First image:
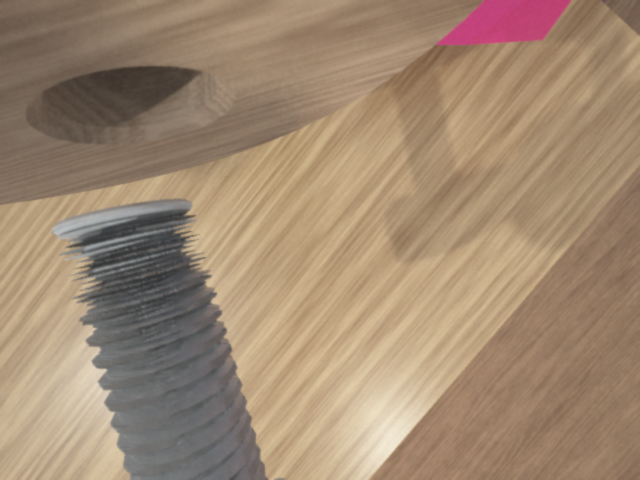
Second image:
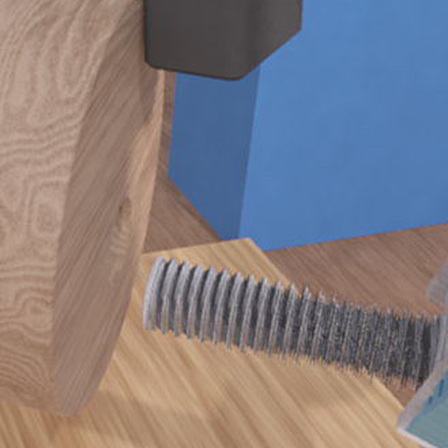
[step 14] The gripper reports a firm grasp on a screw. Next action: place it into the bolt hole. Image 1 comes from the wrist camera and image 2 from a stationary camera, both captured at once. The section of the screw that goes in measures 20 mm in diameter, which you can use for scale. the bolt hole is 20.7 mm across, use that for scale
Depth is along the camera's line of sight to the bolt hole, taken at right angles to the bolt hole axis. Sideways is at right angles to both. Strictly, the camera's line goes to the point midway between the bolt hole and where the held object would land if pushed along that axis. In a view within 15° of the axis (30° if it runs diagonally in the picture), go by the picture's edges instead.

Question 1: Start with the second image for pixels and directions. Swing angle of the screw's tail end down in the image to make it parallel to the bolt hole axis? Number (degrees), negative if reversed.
-1
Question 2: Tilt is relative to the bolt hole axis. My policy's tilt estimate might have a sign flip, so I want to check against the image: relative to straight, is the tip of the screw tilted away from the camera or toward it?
The tip is tilted away from the camera.
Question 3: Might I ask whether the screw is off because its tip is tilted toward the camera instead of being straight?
No
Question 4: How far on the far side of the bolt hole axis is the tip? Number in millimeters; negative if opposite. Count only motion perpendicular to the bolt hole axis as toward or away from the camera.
-4.2
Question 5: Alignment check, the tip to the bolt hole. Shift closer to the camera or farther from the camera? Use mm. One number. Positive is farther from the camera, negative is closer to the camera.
4.2
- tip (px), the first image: (127, 212)
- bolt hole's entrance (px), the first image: (143, 113)
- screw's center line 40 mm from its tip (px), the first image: (194, 448)
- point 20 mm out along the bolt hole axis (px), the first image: (189, 256)
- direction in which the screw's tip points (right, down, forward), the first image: [-0.23, -0.97, -0.08]
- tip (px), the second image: (151, 292)
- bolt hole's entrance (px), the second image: (119, 242)
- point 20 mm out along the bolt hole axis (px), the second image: (197, 256)
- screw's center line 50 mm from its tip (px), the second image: (362, 339)
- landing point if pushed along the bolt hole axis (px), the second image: (108, 283)
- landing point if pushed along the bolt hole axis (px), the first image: (104, 143)
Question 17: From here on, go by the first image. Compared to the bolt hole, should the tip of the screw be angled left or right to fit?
Left.
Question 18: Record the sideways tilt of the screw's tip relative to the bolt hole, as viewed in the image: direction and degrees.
Right, 2°
